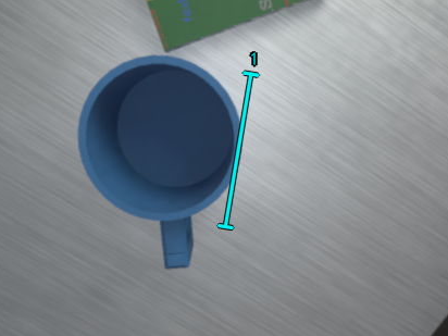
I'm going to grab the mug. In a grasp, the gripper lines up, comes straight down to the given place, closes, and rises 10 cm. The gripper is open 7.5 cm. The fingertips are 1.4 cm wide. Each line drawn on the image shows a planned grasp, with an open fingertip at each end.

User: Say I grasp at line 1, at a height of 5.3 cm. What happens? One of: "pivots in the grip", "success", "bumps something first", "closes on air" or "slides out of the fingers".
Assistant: slides out of the fingers
